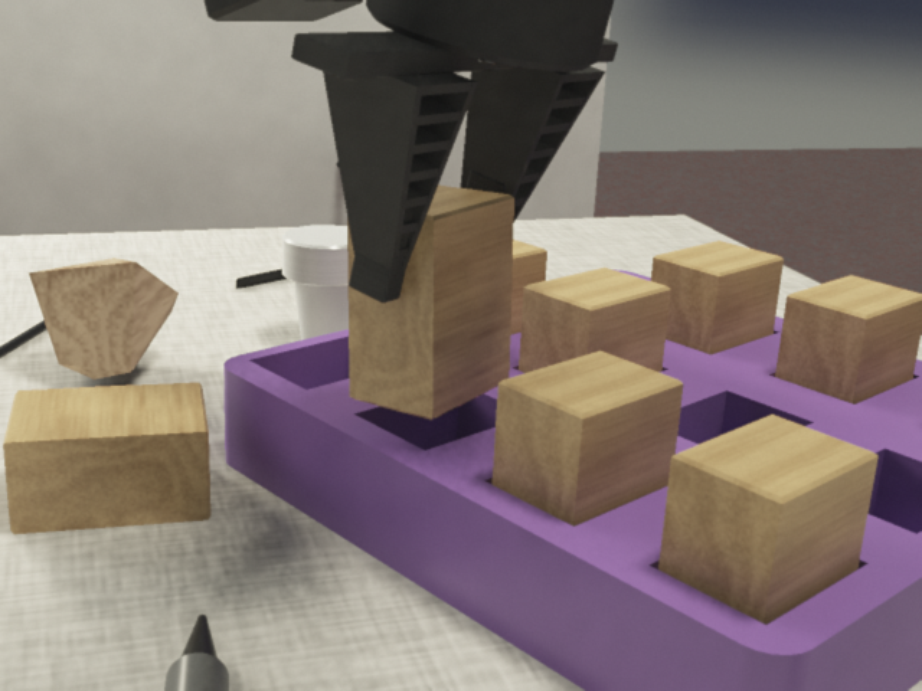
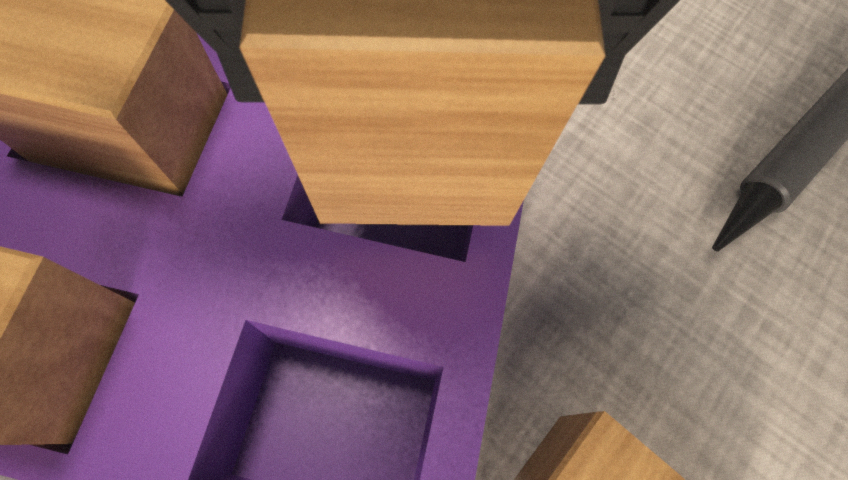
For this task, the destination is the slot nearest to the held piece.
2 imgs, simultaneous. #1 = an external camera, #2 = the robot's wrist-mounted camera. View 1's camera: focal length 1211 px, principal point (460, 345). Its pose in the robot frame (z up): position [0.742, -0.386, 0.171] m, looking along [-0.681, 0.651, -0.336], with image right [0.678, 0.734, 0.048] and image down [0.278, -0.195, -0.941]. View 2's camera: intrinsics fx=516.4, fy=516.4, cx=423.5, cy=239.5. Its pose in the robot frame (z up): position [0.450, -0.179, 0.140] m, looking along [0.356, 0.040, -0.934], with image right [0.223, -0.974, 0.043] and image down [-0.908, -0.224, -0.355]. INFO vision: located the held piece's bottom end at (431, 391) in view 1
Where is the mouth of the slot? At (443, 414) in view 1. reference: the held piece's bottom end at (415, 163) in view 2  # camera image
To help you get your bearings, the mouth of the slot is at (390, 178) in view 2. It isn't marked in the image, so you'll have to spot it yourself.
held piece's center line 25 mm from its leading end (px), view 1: (431, 307)
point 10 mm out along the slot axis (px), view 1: (445, 382)
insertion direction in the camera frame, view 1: [-0.05, 0.94, 0.34]
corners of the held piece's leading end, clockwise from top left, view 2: (333, 108), (497, 111), (503, 222), (325, 220)
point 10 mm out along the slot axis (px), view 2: (389, 156)
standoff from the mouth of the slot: 8.8 mm
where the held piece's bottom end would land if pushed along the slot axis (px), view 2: (414, 182)
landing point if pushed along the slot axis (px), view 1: (430, 419)
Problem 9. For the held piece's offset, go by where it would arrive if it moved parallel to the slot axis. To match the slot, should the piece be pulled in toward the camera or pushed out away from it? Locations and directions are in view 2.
Pushed out
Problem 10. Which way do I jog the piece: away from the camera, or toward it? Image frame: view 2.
away
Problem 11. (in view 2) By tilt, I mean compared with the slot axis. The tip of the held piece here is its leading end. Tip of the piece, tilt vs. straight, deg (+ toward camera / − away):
-3°
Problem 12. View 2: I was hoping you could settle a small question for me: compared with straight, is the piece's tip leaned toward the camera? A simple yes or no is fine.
No
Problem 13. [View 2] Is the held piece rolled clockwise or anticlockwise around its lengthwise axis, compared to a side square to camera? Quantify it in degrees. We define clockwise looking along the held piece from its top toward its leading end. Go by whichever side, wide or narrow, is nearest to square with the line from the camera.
2° anticlockwise
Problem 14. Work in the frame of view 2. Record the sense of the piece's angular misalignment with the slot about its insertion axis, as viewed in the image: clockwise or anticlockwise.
anticlockwise
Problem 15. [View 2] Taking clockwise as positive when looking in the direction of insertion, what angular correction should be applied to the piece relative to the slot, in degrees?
13°
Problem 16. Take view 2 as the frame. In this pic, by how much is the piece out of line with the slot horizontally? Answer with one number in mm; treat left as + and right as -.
-5.6 mm
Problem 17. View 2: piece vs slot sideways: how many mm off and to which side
5.6 mm, right
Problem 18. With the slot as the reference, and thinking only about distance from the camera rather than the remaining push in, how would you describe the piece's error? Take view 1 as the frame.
Closer to the camera than the target
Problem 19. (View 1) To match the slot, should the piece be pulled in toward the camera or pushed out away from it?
Pushed out
